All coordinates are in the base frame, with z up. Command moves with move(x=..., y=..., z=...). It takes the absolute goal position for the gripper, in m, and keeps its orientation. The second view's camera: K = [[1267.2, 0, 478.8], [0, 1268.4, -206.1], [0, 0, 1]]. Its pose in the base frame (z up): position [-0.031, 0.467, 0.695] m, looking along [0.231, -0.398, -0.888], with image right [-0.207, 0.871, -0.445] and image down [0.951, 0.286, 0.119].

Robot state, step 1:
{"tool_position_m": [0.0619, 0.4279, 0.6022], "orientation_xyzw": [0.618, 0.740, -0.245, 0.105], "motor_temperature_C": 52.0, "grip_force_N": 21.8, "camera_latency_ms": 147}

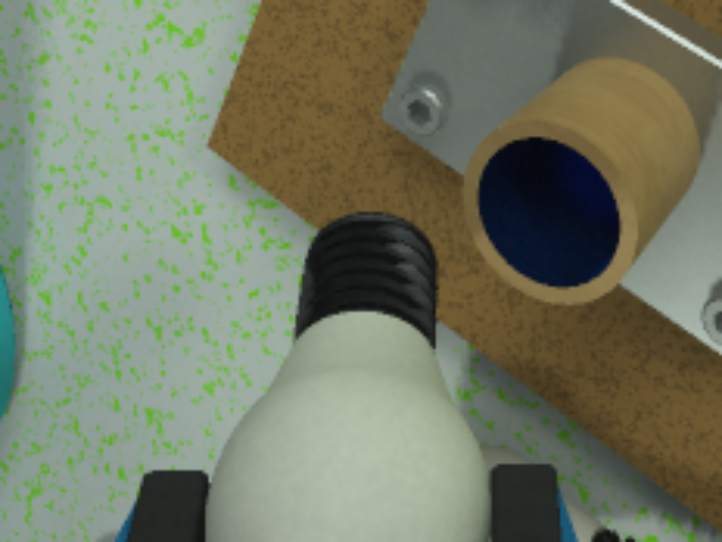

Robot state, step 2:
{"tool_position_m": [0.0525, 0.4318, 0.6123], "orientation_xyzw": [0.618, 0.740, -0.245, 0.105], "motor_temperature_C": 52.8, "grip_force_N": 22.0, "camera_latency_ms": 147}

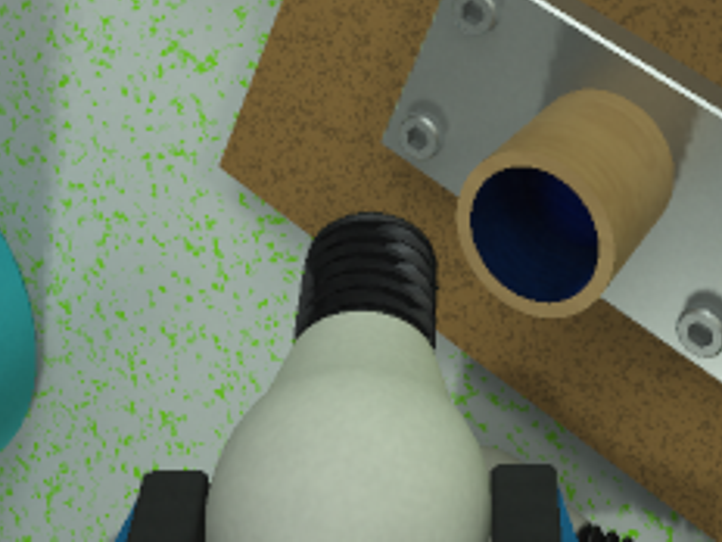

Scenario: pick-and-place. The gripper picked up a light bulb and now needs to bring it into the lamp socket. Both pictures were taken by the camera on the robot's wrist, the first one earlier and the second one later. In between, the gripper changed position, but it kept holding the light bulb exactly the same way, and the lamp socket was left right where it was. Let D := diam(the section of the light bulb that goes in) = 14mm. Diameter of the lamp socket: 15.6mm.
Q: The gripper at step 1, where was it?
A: [0.0619, 0.4279, 0.6022]
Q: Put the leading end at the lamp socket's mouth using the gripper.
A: move(x=0.0507, y=0.4437, z=0.5980)
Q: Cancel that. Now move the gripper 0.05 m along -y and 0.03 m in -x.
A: move(x=0.0225, y=0.3818, z=0.6123)
